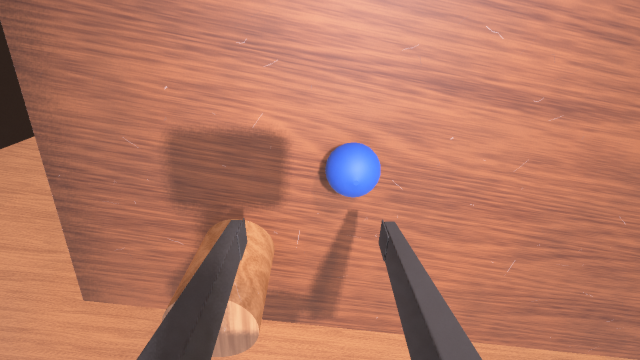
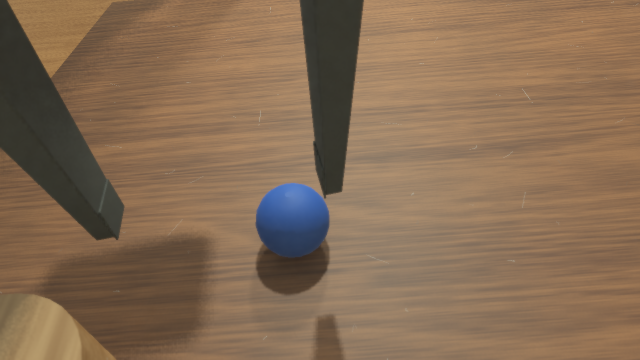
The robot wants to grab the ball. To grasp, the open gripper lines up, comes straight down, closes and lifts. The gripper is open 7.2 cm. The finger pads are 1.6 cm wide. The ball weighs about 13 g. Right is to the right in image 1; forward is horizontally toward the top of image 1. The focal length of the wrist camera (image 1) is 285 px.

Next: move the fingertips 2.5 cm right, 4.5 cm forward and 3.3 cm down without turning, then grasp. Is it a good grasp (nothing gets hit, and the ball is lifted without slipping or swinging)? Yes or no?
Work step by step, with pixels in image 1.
Open fingertips: [293, 129] and [419, 131]
Their height above the table: 2.2 cm
Way in: clear.
Between the pads: nothing. They close 0.3 cm to the side of it.
Answer: No

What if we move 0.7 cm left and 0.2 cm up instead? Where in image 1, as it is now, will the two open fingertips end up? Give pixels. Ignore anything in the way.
[232, 233] and [368, 234]
